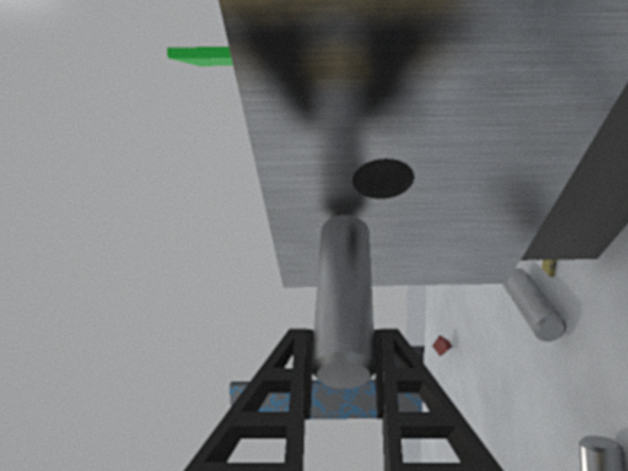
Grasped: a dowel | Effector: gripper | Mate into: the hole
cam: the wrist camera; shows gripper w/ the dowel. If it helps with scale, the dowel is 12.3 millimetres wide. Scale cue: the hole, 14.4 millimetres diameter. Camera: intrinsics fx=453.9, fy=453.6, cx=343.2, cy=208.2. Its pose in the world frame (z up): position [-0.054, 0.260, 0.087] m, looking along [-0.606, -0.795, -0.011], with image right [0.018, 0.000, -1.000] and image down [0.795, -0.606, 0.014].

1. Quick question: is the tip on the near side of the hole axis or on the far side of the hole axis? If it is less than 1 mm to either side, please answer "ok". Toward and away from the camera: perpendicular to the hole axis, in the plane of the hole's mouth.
far side
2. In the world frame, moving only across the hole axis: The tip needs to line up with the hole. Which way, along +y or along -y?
+y
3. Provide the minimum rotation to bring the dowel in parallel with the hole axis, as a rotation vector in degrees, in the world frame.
[0, 2, -12]
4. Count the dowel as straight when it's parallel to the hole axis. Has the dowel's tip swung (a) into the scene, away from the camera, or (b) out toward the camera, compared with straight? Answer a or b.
a
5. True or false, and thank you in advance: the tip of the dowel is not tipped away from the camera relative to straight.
False
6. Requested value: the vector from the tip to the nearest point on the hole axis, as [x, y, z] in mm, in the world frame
[0.0, 15.5, -8.8]
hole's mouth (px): [383, 179]
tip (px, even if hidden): [345, 230]
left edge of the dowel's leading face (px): [325, 230]
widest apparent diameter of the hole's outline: 63 px
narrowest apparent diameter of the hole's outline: 41 px
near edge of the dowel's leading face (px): [343, 215]
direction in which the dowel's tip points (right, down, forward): [0.01, -0.66, 0.75]
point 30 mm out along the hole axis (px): [394, 299]
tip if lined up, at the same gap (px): [384, 190]
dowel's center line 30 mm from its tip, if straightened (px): [347, 346]
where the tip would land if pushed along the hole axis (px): [344, 219]
